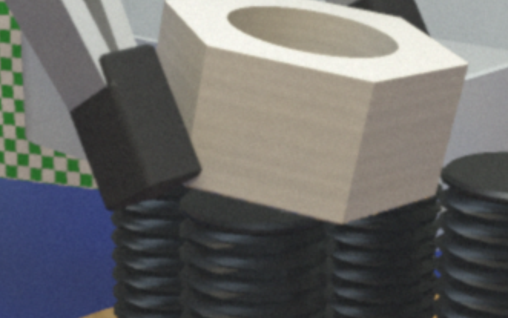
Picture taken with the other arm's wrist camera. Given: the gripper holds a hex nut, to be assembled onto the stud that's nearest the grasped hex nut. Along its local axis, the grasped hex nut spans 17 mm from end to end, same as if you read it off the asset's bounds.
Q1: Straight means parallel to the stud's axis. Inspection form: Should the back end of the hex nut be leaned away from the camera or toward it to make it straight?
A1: The back end should be leaned 3° away from the camera.
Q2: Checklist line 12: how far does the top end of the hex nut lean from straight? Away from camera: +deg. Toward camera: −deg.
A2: -3°
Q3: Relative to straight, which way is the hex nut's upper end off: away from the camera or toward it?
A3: Its upper end is off toward the camera.
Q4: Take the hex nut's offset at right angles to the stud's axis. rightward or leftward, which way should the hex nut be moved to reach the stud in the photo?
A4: leftward
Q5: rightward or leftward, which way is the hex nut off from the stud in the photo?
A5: rightward
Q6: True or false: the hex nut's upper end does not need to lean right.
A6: true
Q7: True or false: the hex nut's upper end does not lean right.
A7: false
